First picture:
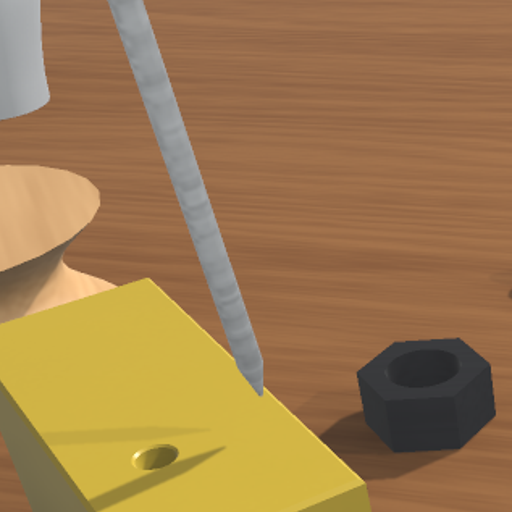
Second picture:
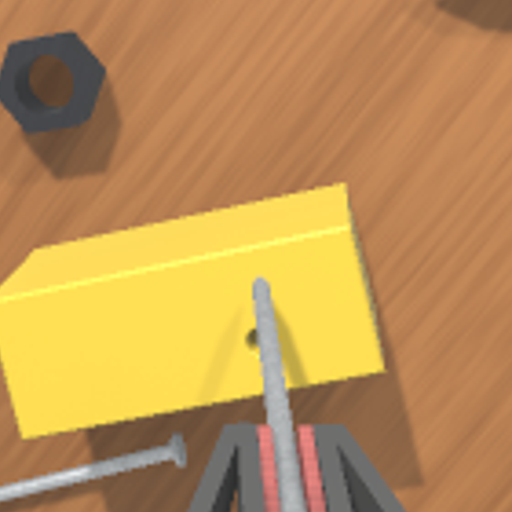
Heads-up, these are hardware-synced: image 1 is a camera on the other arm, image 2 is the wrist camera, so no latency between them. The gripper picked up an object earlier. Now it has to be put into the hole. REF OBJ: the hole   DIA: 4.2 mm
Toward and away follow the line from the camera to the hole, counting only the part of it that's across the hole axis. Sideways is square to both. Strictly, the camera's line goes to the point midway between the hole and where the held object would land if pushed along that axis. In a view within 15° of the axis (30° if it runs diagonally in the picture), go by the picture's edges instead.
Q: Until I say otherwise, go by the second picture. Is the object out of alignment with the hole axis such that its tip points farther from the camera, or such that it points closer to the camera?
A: Closer
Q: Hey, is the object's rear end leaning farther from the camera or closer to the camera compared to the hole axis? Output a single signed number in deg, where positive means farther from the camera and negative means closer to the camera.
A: 4
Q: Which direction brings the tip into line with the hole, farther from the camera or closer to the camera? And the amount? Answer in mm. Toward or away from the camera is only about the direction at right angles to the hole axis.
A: Farther, 11.4 mm
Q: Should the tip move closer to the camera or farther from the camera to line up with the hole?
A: Farther
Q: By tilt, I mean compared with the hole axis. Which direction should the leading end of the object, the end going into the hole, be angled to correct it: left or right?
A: right
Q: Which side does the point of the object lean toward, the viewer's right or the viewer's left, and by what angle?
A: The viewer's left, 8°
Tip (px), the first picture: (260, 395)
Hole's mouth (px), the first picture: (155, 456)
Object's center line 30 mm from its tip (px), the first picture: (163, 111)
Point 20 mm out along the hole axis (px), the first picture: (96, 270)
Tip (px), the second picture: (259, 276)
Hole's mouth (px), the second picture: (260, 341)
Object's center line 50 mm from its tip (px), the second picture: (290, 496)
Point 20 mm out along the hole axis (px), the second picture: (250, 403)
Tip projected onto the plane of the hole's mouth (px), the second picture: (260, 267)
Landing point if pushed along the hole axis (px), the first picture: (269, 429)
